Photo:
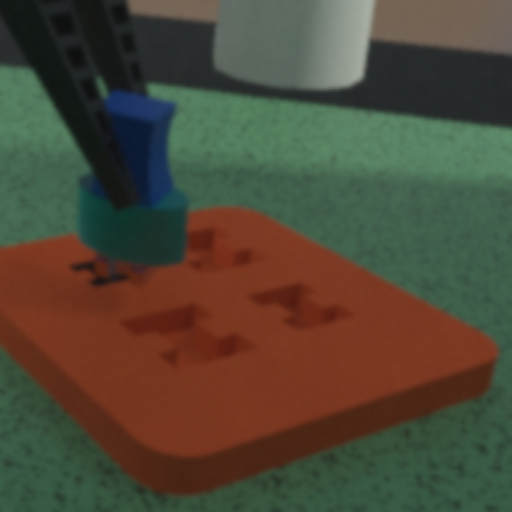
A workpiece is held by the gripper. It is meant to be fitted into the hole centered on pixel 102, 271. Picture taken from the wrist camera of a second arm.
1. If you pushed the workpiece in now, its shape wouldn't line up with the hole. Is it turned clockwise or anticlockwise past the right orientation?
It's turned anticlockwise past it.
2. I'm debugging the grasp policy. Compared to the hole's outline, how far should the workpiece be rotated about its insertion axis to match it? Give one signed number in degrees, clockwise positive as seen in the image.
29°
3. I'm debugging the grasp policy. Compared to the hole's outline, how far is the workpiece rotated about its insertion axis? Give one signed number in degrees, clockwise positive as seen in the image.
-29°
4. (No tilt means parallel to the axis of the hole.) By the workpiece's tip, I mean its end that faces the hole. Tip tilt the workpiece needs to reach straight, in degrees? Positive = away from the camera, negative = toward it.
-5°
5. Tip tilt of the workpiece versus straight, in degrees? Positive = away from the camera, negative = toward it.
+5°
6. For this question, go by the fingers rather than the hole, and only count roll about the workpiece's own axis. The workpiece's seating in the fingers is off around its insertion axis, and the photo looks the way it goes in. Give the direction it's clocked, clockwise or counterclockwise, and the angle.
clockwise, 8°
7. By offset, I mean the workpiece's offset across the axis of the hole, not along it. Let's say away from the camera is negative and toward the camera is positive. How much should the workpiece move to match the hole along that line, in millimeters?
-14.8 mm
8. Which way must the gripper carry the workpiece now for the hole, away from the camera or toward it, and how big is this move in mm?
Away from the camera, 14.8 mm.
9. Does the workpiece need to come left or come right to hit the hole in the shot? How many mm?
Left, 6.8 mm
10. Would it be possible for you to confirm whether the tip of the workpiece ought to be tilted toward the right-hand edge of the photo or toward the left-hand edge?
It ought to be tilted toward the left-hand edge.
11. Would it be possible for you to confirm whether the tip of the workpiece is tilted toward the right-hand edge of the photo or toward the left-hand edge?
It is tilted toward the right-hand edge.
